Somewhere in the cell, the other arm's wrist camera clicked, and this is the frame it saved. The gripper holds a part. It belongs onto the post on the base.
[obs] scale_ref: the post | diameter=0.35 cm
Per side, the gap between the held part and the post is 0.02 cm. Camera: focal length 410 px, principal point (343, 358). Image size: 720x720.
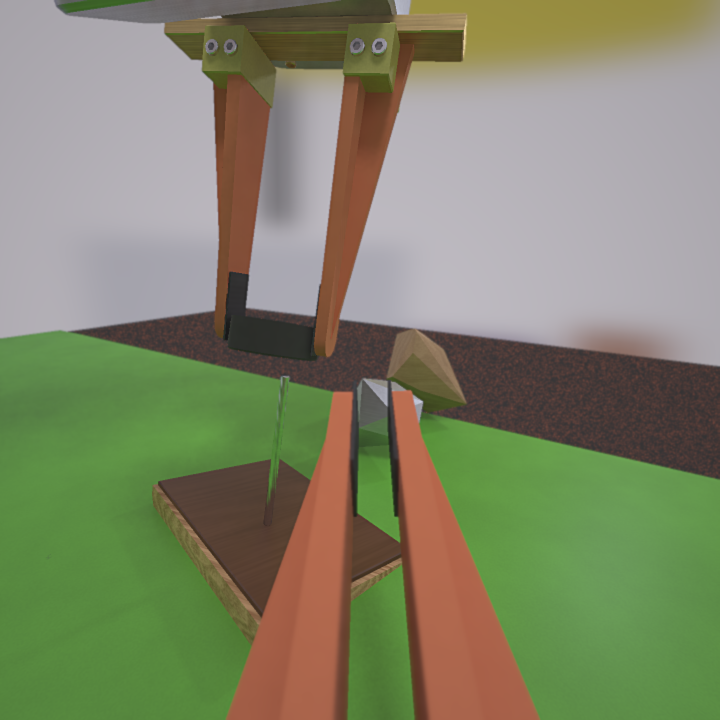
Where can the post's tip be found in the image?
(285, 375)
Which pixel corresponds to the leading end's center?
(272, 354)
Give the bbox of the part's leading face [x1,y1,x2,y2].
[227, 347, 317, 361]
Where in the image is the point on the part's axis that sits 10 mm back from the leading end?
(276, 332)
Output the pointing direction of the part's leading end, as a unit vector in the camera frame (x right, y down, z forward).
[-0.15, 0.99, 0.03]
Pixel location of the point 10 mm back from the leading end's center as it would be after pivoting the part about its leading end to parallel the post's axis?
(275, 332)
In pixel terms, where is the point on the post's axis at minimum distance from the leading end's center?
(286, 364)
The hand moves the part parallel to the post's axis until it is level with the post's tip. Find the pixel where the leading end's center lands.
(271, 364)
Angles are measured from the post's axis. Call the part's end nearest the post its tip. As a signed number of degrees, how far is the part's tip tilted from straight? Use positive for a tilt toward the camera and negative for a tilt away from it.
+7°
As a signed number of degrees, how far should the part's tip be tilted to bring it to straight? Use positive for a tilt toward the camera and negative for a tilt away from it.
-7°
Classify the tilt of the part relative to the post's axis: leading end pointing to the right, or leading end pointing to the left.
Left
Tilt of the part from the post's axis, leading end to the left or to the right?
Left
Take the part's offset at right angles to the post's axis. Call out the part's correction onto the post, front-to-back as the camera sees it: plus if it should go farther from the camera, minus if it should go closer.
-20 mm
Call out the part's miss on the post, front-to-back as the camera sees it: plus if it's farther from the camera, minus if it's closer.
+20 mm
